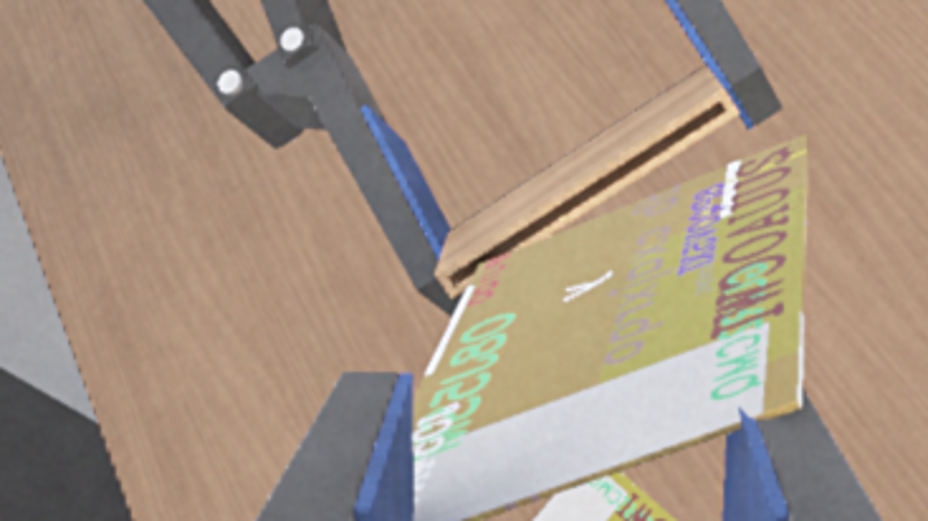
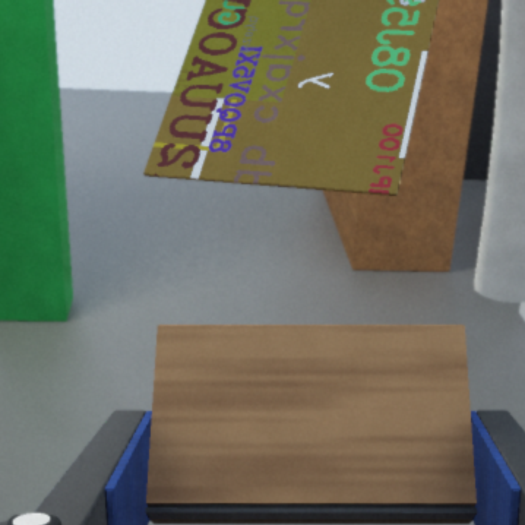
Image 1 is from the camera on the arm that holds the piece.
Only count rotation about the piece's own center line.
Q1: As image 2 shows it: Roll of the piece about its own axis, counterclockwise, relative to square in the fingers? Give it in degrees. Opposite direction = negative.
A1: -26

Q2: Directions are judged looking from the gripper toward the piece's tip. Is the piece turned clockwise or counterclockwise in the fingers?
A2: Counterclockwise
